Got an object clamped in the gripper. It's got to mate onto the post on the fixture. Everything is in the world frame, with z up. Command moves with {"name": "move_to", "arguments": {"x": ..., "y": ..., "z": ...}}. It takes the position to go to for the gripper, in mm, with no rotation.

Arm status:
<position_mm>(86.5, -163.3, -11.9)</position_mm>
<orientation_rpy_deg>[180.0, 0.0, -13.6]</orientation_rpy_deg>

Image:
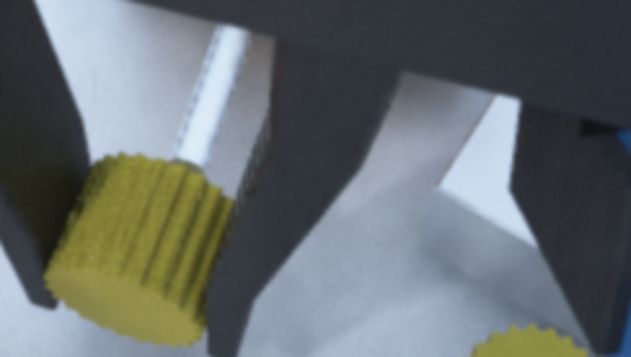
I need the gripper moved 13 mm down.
{"name": "move_to", "arguments": {"x": 86.5, "y": -163.3, "z": -24.9}}
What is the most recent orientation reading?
[180.0, 0.0, -13.6]
